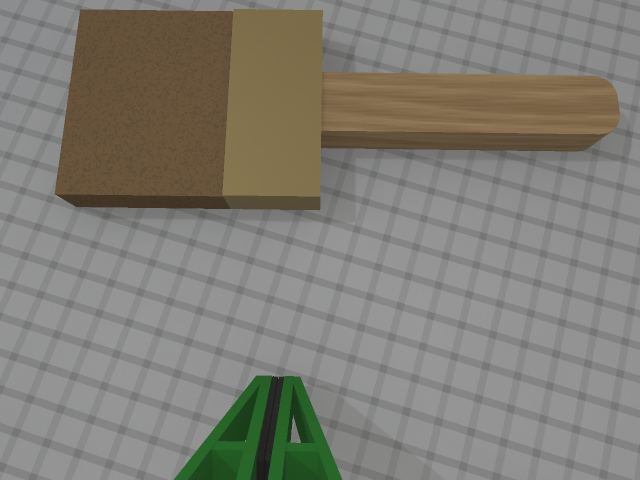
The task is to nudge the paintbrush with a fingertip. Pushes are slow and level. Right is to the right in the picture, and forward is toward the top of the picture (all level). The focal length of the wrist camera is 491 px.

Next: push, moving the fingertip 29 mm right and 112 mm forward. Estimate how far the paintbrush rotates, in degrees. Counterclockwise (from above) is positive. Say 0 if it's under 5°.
45
